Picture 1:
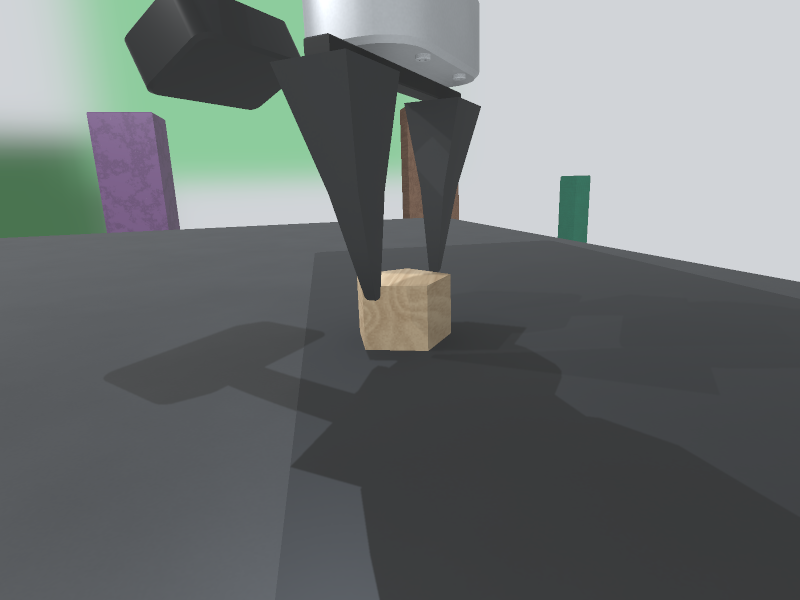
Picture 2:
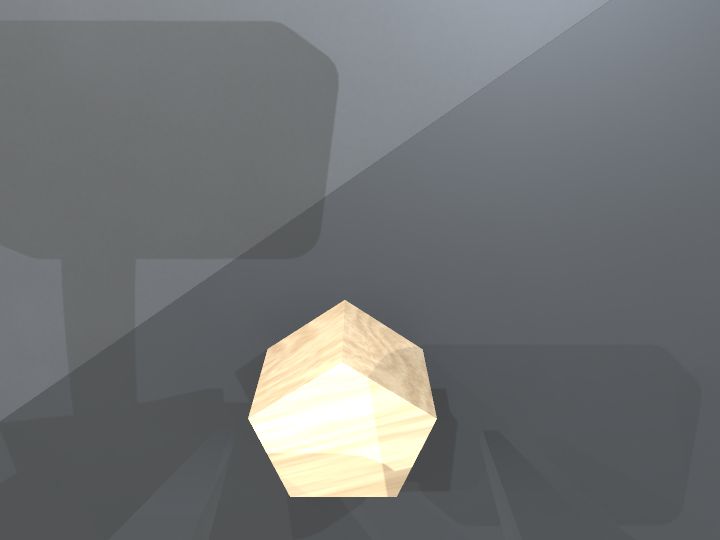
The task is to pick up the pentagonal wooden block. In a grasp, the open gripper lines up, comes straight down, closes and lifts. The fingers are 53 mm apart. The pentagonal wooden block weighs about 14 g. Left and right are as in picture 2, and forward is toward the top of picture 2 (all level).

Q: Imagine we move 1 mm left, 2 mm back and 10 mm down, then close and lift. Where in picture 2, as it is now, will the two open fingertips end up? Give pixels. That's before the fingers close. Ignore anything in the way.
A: (239, 412) and (466, 412)

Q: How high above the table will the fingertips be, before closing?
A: 11 mm

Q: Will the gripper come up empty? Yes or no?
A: No
